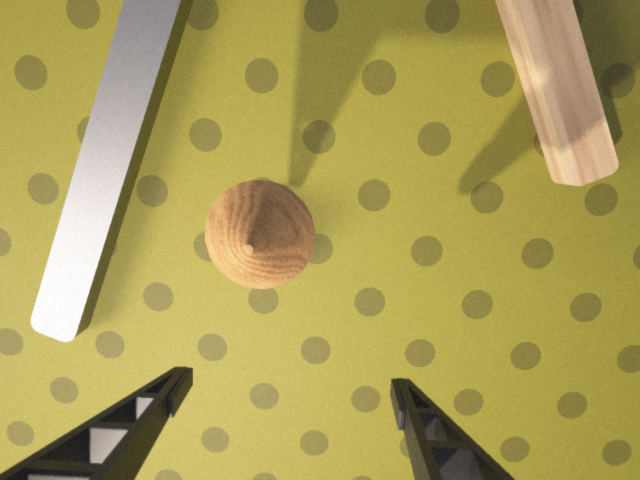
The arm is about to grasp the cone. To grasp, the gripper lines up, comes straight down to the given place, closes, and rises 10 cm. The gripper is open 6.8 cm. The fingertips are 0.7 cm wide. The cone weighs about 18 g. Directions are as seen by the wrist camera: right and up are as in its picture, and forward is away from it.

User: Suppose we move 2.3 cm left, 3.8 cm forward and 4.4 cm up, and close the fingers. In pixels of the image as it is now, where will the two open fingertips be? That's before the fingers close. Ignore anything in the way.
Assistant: (164, 246) and (321, 254)

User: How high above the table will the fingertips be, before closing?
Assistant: 3.7 cm

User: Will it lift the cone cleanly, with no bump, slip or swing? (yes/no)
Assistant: no

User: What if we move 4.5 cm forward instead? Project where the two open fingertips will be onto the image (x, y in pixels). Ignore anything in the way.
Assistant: (221, 345) and (374, 353)

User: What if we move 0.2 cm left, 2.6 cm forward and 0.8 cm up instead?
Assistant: (207, 335) and (376, 344)
